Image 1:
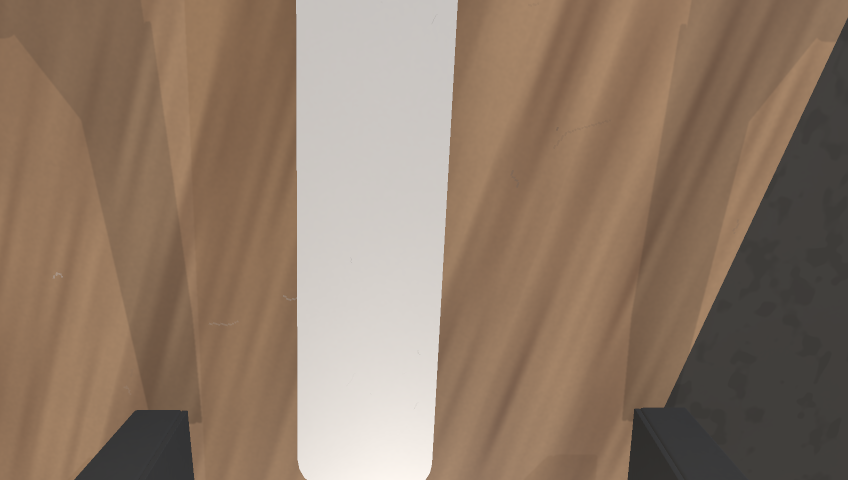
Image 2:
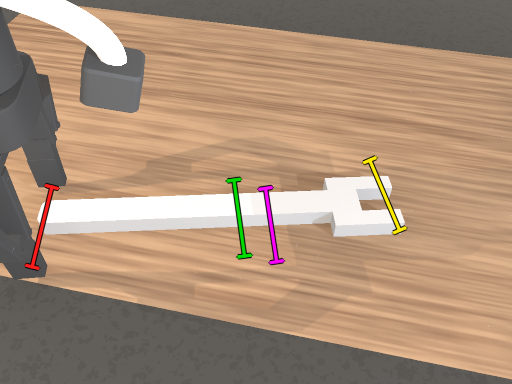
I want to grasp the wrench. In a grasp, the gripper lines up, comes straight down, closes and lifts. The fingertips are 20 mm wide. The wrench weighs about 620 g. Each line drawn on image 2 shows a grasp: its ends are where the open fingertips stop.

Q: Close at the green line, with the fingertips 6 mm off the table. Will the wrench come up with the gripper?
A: Yes
